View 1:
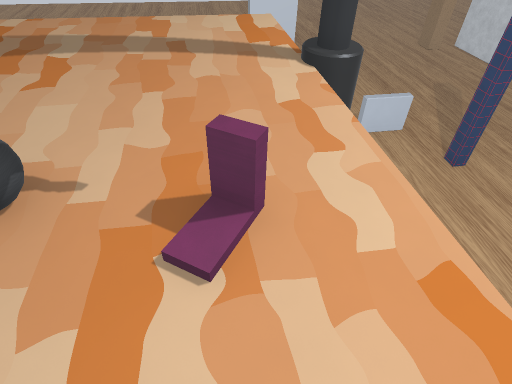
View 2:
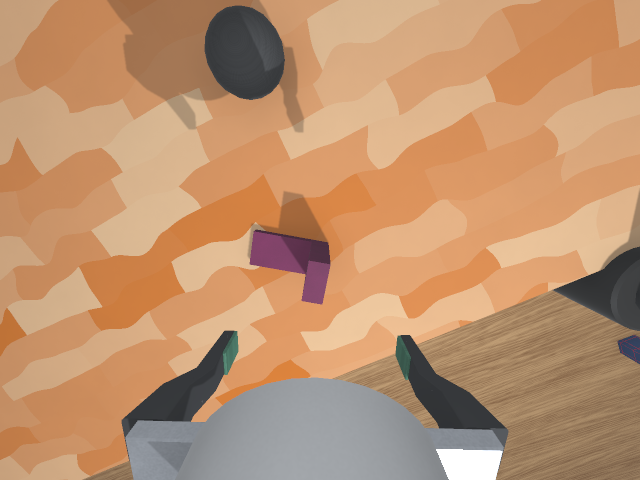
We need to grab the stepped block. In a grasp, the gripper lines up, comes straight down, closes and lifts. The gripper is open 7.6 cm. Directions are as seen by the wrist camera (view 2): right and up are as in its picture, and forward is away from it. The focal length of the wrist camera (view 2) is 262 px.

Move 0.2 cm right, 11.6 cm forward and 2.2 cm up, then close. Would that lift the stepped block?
Yes

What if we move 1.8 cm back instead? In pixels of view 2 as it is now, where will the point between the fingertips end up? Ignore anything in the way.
(316, 359)

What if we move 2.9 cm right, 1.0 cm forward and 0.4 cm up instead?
(373, 327)

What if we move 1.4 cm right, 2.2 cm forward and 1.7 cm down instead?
(341, 357)

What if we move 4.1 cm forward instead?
(317, 317)

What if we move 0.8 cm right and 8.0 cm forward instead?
(328, 303)

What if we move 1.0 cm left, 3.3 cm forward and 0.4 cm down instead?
(301, 328)

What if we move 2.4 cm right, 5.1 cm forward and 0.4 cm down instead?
(353, 319)

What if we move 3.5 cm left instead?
(244, 342)
